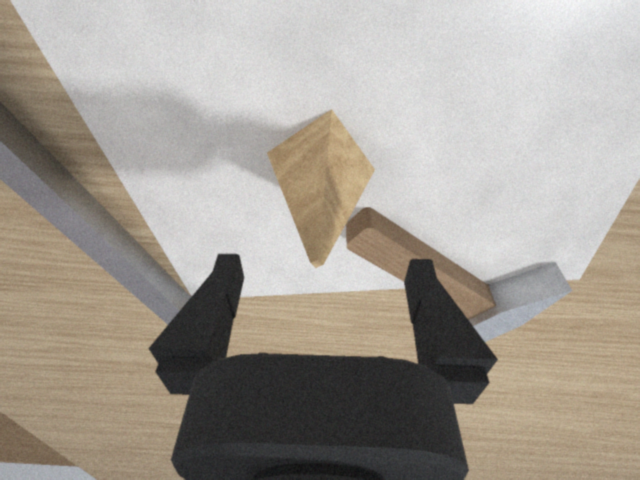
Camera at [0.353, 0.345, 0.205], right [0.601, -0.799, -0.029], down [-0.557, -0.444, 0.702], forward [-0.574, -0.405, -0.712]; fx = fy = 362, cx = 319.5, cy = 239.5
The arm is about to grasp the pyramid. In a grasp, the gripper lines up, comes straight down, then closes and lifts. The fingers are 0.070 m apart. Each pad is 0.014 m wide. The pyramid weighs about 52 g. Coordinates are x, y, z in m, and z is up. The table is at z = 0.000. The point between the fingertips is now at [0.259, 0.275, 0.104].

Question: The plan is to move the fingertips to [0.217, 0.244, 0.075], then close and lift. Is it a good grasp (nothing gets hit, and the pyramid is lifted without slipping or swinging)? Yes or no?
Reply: No

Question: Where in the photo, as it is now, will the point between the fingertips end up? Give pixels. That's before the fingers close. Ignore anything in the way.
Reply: [324, 288]

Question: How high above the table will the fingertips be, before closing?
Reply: 0.075 m
